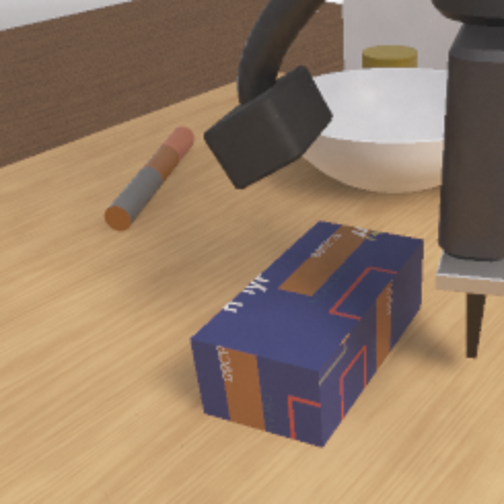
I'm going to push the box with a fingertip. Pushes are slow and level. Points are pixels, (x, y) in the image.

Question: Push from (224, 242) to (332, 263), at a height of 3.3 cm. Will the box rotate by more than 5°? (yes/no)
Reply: yes
